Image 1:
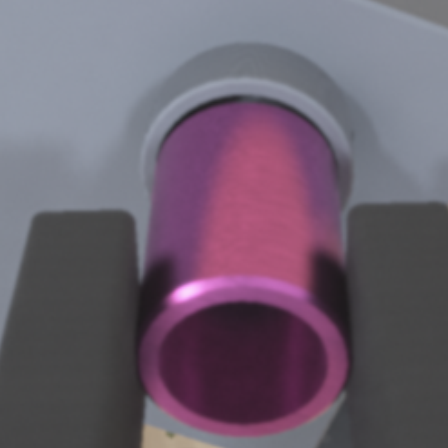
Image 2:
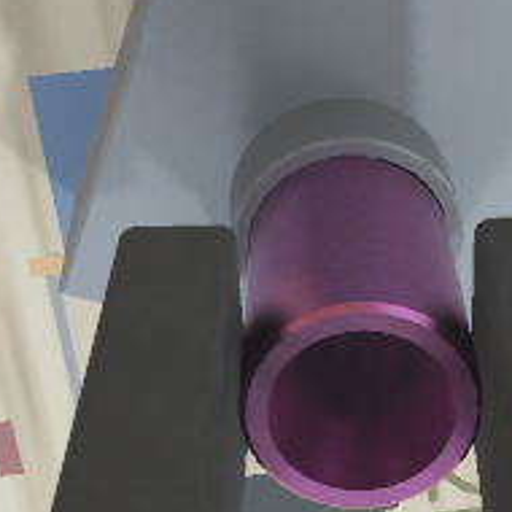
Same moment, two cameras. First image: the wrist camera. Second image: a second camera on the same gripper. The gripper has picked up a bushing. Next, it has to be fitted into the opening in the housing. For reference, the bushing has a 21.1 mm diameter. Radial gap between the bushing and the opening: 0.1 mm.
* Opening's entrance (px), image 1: (246, 175)
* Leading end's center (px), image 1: (245, 180)
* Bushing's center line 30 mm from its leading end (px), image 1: (242, 364)
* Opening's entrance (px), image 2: (348, 243)
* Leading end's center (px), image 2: (349, 248)
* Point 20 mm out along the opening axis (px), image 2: (367, 355)
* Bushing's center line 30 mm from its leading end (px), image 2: (361, 412)
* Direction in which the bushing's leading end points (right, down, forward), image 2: [-0.03, -0.41, 0.91]
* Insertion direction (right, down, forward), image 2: [-0.09, -0.47, 0.88]
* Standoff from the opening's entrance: 1.0 mm
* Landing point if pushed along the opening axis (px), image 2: (348, 243)
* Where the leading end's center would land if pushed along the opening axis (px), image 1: (246, 175)

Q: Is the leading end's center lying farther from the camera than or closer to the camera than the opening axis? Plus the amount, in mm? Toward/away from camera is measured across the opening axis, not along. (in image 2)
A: 0.0 mm

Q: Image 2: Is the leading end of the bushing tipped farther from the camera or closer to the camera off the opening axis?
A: Farther

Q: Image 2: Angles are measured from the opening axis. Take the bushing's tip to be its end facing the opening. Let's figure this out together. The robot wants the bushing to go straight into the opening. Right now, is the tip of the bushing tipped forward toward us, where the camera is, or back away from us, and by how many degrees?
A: Back away from us, 4 degrees.

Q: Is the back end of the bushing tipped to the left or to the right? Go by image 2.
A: left

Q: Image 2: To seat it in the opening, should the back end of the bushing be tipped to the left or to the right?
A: right
